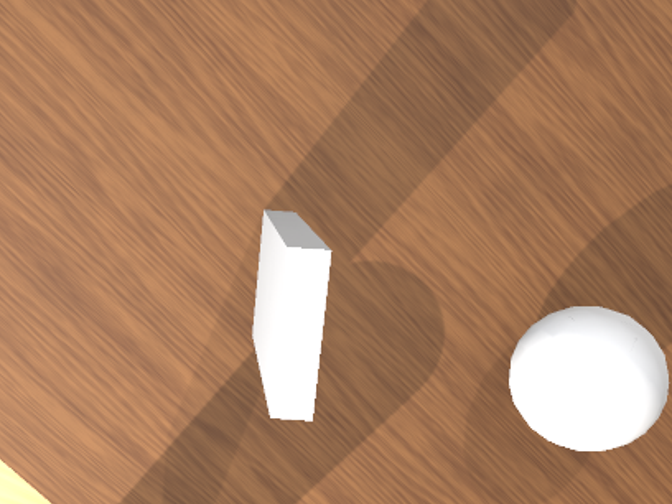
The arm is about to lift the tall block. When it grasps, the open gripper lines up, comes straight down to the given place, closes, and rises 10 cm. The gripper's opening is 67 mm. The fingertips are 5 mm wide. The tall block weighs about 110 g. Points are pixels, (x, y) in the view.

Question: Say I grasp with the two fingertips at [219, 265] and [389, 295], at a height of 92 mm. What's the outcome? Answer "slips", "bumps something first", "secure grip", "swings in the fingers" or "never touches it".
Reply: secure grip
